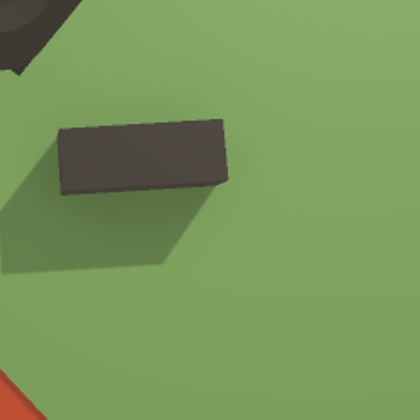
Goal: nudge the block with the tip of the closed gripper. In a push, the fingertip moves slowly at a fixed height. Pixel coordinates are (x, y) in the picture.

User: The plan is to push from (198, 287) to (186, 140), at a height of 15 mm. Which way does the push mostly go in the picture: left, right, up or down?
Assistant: up

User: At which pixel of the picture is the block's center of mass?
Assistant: (139, 158)

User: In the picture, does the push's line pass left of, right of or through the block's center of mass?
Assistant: Right of it

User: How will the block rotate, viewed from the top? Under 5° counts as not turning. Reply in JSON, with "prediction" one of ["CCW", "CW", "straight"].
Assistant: {"prediction": "CCW"}
